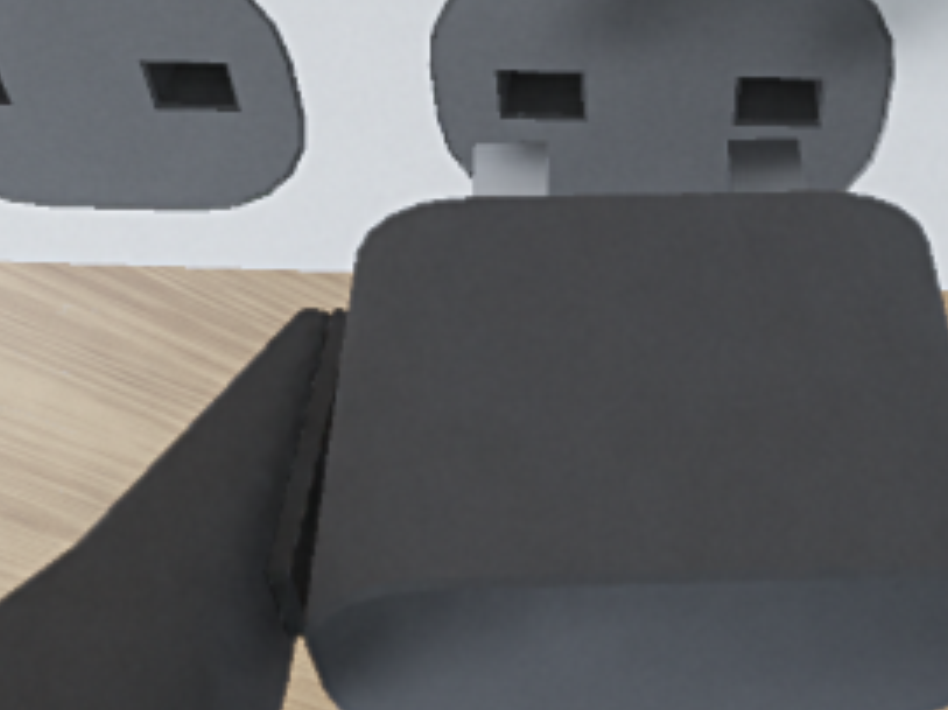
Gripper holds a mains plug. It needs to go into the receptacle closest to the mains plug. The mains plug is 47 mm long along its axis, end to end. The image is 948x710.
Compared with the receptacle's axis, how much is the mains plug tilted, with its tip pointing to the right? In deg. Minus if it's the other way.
-4

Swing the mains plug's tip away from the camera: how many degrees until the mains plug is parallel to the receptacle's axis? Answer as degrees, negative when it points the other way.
3

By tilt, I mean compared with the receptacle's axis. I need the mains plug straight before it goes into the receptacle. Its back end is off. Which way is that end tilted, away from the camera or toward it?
Away from the camera.

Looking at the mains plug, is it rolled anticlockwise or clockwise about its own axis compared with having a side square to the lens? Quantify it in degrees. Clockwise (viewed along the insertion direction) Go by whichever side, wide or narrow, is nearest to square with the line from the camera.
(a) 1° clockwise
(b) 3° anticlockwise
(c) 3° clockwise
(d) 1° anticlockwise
c

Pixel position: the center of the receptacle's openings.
(660, 99)

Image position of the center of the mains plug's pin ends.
(636, 152)

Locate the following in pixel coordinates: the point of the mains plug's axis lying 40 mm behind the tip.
(656, 569)

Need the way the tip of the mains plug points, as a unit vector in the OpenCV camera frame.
[-0.04, -0.74, 0.67]

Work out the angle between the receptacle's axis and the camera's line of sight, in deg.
41°

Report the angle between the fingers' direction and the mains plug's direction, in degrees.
5°

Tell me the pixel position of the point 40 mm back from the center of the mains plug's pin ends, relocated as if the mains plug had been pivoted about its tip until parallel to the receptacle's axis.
(613, 555)

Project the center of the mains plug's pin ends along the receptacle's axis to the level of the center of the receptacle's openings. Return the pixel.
(639, 98)
